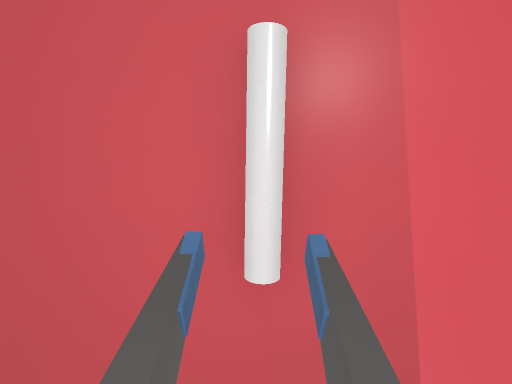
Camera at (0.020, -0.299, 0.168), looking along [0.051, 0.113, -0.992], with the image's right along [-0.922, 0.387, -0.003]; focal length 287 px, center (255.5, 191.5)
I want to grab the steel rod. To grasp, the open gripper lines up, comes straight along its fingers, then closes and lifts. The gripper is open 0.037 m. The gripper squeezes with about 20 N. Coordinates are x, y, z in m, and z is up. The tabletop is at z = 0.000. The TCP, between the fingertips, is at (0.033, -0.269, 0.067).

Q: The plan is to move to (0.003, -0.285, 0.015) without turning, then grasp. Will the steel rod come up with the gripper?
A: No.

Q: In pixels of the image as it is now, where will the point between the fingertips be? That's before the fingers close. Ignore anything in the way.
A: (295, 167)

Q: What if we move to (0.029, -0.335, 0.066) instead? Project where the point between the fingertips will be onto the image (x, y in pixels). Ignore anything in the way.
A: (190, 67)

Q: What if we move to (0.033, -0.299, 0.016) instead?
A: (234, 166)

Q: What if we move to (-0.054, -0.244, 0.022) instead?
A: (429, 199)

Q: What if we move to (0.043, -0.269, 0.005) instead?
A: (239, 219)

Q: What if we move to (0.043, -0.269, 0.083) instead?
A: (223, 274)

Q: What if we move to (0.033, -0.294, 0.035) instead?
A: (234, 176)

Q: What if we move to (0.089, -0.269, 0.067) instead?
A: (114, 302)
